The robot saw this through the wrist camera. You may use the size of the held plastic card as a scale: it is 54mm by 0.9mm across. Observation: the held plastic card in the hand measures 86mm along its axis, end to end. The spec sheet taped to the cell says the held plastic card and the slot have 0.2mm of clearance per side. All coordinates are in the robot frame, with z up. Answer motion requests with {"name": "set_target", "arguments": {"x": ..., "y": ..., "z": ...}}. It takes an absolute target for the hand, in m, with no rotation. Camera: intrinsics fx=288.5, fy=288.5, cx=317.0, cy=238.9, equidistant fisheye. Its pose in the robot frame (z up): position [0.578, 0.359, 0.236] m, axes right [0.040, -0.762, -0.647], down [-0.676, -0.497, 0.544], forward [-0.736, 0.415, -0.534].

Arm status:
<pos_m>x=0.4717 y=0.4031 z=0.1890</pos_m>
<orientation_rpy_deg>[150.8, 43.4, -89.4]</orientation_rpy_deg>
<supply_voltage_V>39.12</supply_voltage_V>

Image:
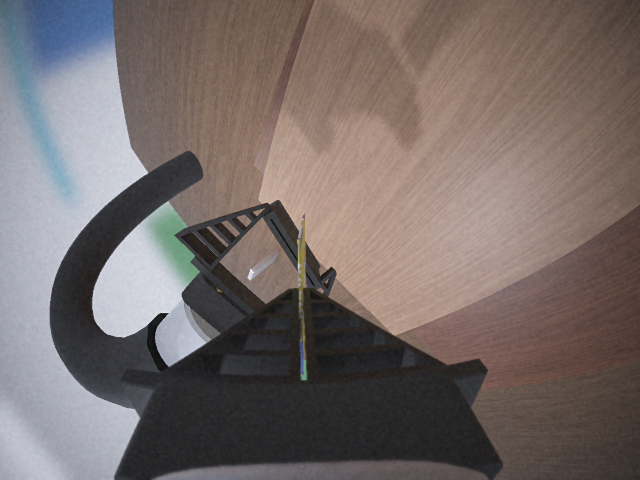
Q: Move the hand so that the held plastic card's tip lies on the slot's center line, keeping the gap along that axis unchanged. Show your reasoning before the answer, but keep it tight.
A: Now at x=0.4717 y=0.4031 z=0.1890
Move by x=-0.0005 y=0.0053 z=0.0052
x: 0.4717 - 0.0005 = 0.4712
y: 0.4031 + 0.0053 = 0.4084
z: 0.1890 + 0.0052 = 0.1942
Answer: {"name": "set_target", "arguments": {"x": 0.4712, "y": 0.4084, "z": 0.1942}}
